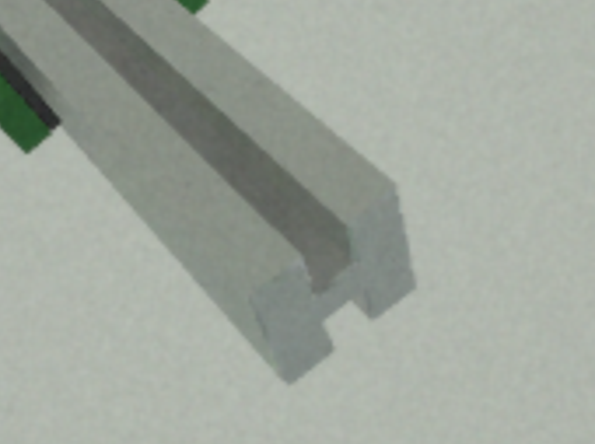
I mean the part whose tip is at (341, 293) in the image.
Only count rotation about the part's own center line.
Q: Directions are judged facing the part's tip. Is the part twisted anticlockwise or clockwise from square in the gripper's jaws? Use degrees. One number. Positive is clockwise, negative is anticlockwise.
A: 8
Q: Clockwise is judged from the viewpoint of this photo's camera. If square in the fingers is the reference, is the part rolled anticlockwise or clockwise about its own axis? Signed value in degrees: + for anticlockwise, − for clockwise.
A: -8
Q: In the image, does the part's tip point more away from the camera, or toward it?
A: Toward
